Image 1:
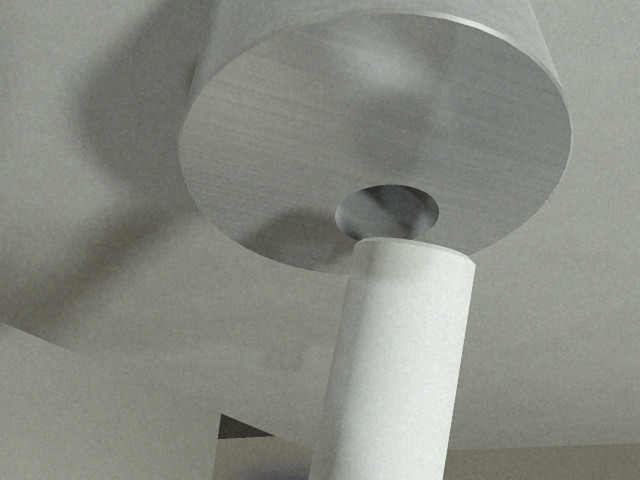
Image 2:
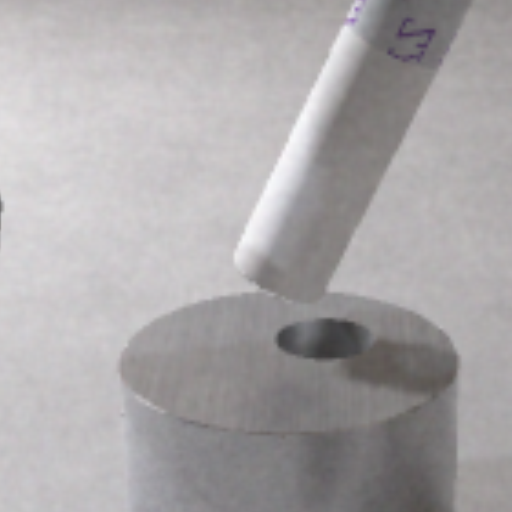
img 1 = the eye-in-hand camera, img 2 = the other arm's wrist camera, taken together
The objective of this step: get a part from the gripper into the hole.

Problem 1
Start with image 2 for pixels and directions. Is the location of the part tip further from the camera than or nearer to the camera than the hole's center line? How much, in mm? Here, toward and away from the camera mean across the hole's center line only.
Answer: 0.0 mm
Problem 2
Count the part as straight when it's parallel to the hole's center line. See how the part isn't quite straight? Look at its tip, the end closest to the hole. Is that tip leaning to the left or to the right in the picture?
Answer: Left
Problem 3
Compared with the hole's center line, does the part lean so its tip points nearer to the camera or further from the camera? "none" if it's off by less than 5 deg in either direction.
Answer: none
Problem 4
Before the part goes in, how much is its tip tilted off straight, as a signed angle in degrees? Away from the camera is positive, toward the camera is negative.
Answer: +4°
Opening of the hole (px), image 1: (386, 217)
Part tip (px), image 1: (414, 251)
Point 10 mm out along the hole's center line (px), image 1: (388, 254)
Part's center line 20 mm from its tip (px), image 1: (395, 355)
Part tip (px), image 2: (276, 278)
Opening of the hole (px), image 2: (324, 338)
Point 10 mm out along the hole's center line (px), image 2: (324, 299)
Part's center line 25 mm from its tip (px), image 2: (321, 187)
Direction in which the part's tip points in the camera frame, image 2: [-0.40, 0.85, 0.34]
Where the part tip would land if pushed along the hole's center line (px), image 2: (277, 338)
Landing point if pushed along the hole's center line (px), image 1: (408, 188)
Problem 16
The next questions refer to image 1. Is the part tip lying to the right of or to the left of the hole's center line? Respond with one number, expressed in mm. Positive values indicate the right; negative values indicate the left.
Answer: 5.2
